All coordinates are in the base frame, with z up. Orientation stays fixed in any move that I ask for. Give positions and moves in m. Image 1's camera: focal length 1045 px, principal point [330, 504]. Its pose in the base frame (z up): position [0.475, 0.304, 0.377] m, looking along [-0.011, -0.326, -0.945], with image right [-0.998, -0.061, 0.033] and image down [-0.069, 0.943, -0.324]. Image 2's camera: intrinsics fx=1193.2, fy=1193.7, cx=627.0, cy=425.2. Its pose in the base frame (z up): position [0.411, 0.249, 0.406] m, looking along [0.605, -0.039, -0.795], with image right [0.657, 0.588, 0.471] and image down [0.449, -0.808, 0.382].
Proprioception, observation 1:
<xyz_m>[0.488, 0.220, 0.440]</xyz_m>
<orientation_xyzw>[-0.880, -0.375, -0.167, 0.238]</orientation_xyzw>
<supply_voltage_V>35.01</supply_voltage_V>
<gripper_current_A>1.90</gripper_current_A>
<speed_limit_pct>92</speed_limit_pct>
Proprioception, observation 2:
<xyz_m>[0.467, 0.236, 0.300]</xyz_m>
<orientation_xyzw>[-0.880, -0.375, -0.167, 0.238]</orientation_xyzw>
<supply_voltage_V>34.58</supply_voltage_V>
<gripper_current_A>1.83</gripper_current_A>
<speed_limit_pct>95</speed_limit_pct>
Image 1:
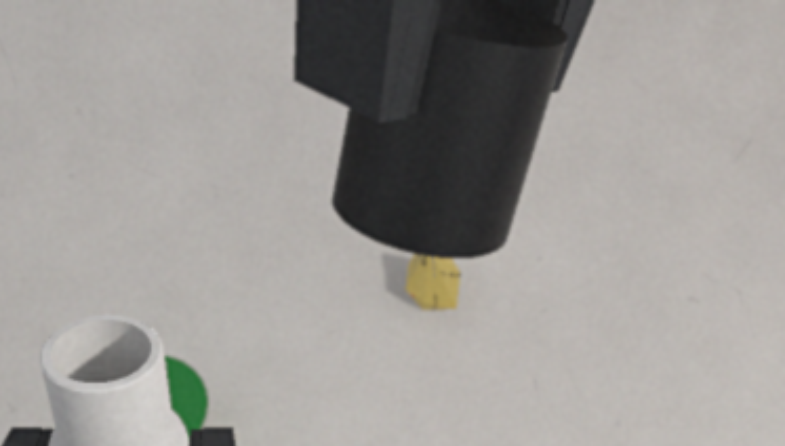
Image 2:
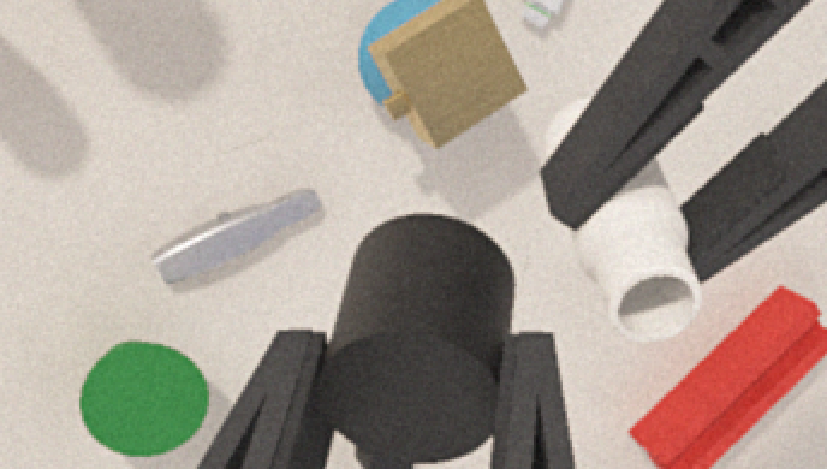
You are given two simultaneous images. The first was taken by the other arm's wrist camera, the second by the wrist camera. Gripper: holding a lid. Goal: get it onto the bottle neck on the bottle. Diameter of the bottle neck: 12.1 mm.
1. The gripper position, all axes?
[0.467, 0.236, 0.300]
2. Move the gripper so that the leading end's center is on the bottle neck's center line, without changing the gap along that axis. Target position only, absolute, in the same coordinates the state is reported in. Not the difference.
[0.498, 0.245, 0.303]
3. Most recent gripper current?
1.83 A
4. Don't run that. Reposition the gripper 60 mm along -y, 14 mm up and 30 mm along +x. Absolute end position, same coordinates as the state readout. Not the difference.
[0.497, 0.176, 0.314]
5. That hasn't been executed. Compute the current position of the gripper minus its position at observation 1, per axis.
[-0.021, 0.016, -0.140]
